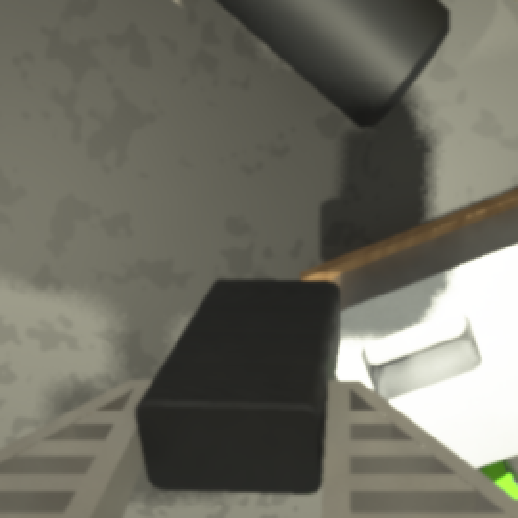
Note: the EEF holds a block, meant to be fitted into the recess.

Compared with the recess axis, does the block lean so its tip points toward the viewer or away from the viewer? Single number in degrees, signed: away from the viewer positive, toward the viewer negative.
2

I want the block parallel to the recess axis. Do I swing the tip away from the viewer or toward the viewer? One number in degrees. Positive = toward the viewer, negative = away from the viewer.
2

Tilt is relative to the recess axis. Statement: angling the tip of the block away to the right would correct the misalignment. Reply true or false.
false

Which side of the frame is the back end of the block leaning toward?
Left

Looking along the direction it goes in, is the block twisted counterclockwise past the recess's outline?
No.

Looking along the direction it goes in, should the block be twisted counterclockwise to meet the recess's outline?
Yes.

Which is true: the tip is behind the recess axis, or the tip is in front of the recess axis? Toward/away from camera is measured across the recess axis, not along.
in front
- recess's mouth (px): (421, 358)
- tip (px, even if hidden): (277, 315)
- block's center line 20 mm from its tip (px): (261, 360)
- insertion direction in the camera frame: [-0.05, -0.52, 0.85]
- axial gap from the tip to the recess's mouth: 11.8 mm
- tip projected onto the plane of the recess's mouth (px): (279, 292)
